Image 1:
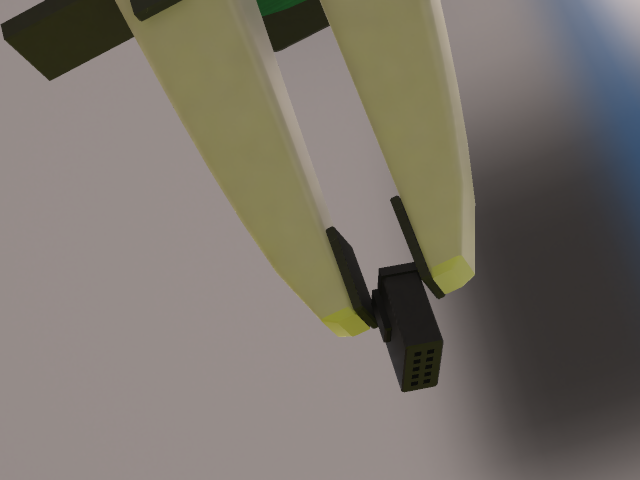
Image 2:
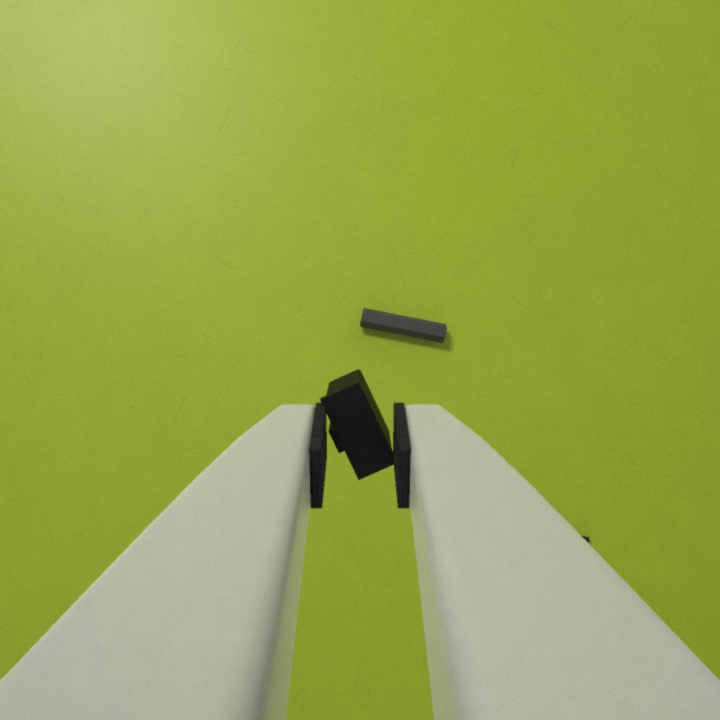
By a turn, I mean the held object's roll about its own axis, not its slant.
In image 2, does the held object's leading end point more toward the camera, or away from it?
Away
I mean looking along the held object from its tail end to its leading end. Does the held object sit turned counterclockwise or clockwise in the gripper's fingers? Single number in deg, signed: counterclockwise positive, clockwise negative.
25
